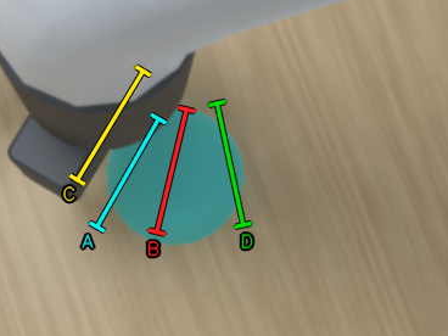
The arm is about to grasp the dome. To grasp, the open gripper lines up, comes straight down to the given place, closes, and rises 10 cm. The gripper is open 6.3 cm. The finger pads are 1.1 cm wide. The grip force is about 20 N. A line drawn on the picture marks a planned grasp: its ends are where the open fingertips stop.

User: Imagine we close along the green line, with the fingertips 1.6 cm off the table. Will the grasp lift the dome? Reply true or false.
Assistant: false
